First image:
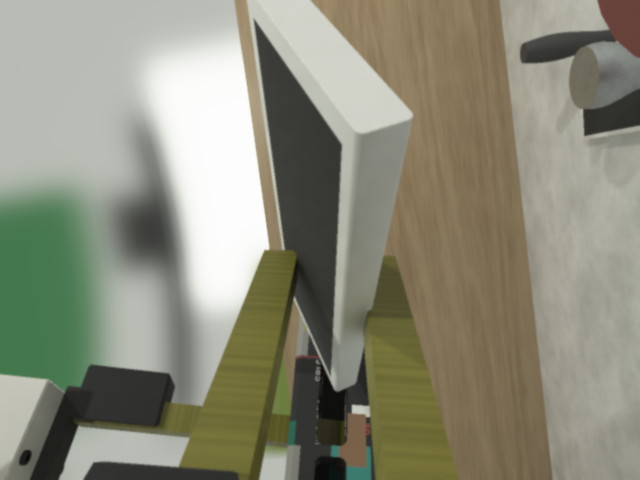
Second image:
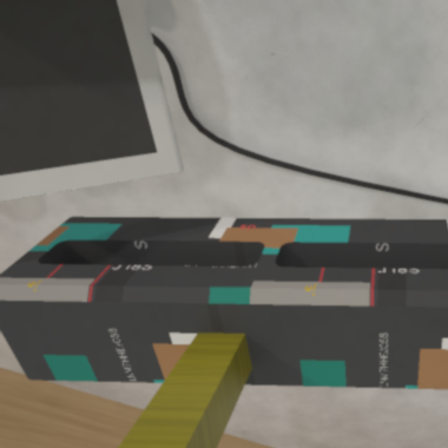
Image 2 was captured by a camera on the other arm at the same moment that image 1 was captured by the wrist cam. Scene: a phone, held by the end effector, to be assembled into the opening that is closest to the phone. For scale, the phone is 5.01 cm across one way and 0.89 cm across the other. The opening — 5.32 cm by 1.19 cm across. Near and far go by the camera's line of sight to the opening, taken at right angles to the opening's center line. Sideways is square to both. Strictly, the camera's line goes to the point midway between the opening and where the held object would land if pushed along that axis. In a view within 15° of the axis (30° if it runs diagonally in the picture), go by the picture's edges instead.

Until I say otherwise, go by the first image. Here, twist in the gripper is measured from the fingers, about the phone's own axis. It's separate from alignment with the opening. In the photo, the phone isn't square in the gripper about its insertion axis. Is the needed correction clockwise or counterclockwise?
Clockwise

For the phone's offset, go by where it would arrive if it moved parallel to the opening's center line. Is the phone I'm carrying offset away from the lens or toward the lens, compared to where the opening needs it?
It's offset away from the lens.

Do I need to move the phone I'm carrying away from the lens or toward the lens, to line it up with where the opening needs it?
I need to move it toward the lens.

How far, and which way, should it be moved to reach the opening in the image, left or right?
7.3 mm right

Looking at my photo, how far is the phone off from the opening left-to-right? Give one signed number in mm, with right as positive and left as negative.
-7.3 mm

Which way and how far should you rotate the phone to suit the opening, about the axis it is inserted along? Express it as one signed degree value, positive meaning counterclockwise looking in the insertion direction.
-27°

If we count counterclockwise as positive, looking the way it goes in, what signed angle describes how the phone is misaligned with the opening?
27°

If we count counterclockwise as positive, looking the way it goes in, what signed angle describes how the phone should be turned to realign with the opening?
-27°
